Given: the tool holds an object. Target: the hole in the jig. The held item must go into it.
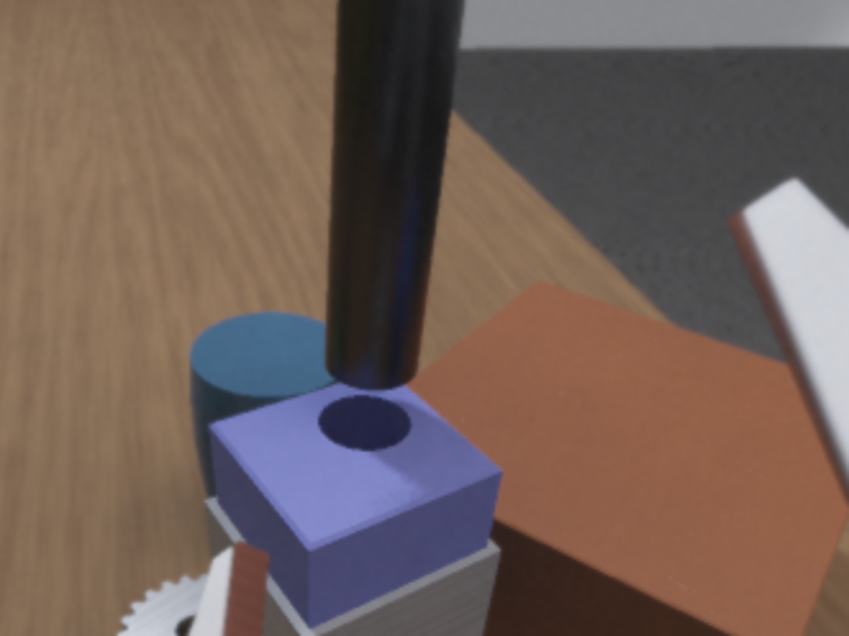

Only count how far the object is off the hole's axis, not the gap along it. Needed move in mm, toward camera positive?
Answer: 3.4 mm
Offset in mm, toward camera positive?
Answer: -3.4 mm
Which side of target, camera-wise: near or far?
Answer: Far.
